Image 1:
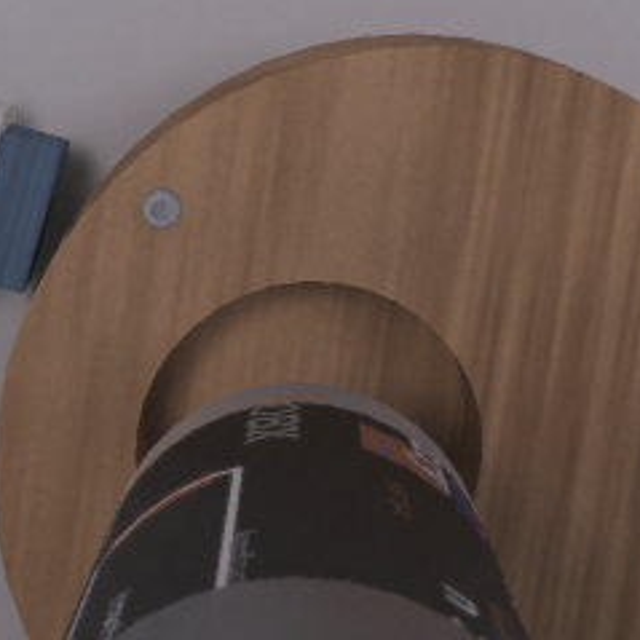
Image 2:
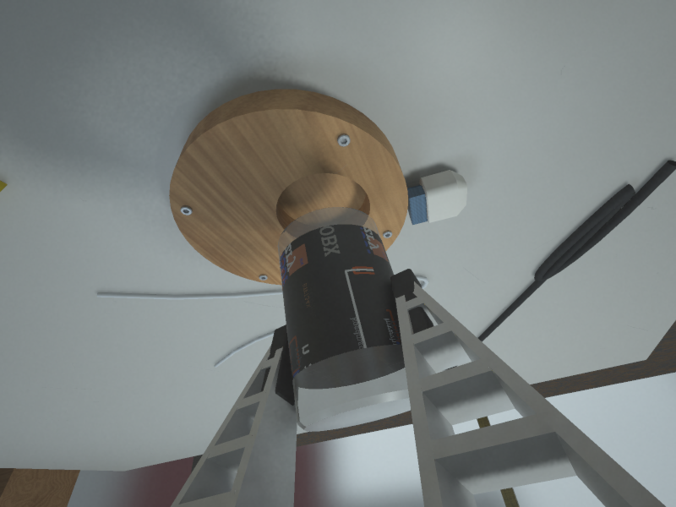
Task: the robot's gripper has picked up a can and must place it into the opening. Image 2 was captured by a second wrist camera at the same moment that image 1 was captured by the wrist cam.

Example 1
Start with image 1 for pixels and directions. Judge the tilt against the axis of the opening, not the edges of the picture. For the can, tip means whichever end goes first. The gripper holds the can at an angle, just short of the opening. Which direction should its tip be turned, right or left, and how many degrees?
Left, 2 degrees
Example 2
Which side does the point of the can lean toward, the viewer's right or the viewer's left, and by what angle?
The viewer's right, 2°
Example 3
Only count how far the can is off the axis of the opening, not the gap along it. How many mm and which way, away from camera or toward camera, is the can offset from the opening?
4 mm away from the camera.
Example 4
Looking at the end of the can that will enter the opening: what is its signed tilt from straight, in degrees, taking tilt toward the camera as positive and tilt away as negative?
-7°
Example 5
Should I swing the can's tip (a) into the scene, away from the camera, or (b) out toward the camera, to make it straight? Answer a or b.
b
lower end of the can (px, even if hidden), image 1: x=295, y=569
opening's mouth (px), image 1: x=310, y=451
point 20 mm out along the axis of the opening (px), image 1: x=320, y=517
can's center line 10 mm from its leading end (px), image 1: x=295, y=602
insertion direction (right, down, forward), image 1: [-0.06, -0.09, 0.99]
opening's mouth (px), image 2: x=323, y=212
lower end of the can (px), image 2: x=327, y=239
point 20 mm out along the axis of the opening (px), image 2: x=325, y=239
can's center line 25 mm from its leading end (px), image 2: x=338, y=283
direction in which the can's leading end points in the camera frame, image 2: [-0.20, -0.80, 0.56]
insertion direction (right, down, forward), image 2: [-0.09, -0.77, 0.63]
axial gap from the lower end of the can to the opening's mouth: 25 mm
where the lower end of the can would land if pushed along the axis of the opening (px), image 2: x=324, y=204
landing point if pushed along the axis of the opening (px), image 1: x=286, y=479
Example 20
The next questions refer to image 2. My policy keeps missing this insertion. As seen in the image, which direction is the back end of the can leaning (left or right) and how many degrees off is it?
Right, 6 degrees
